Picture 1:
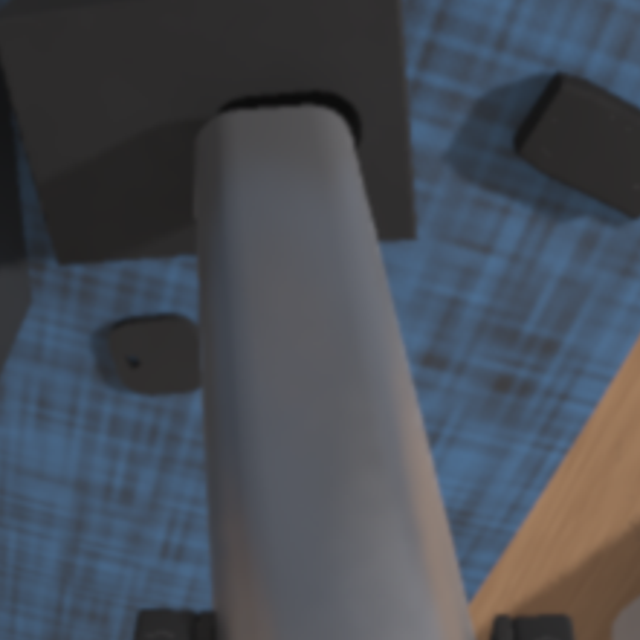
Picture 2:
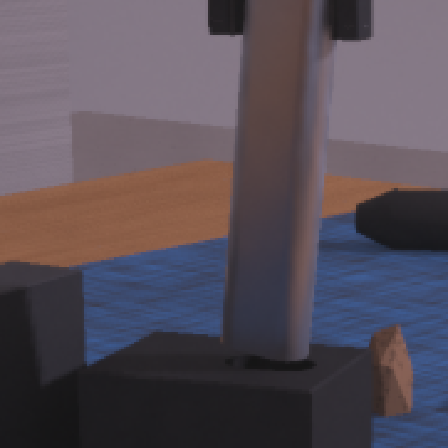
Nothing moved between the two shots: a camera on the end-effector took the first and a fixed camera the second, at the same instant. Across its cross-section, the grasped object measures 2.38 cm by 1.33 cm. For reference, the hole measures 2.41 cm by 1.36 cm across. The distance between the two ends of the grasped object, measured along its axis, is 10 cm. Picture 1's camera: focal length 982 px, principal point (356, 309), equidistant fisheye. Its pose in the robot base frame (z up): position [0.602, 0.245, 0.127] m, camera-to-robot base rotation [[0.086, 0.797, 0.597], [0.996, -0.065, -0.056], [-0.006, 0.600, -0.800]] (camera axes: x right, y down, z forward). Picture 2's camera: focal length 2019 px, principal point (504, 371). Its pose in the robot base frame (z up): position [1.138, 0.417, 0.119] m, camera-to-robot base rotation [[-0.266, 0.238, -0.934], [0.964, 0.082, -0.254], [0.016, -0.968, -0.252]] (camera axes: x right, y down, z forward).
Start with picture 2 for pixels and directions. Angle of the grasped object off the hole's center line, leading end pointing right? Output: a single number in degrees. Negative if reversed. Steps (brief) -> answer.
Leading end at (264, 346)
50 mm back along its center line: (279, 160)
If it were straight, that would be at (261, 152)
The difference has a component of 17.4 px right
At about 4.05 px/mm, that's 17.4 / 4.05 = 4.3 mm
Its rear end leans asin(4.3 / 50) = 5° that way, so its leading end points left
Answer: -5
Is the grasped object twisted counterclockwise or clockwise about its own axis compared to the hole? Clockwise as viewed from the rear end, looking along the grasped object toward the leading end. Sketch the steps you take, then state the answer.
Across its leading end, its midline runs from (224, 335) to (305, 357)
Matched to the hole, that would run from (222, 337) to (307, 356)
So it's rolled about 6° clockwise
Answer: clockwise
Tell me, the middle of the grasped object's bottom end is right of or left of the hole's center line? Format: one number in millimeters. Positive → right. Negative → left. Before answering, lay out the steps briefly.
Leading end at (264, 346), hole at (270, 363)
Gap along the axis ≈ 4.2 mm
Pushed straight in, it lands at (264, 362)
Its miss has a component of 5.7 px left
Scale that way ≈ 3.92 px/mm
Offset = 5.7 / 3.92 = 1.5 mm
Answer: -1.5
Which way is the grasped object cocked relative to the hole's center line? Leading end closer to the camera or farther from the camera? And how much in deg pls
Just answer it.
9° farther
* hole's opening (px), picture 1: (285, 132)
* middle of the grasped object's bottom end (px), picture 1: (273, 145)
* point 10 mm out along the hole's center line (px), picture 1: (280, 163)
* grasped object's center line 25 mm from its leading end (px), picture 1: (286, 247)
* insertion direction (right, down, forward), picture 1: [0.01, -0.60, 0.80]
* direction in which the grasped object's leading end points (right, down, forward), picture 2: [-0.12, 0.92, 0.38]
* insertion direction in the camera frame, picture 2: [-0.02, 0.97, 0.25]
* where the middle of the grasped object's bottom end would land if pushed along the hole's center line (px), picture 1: (275, 133)
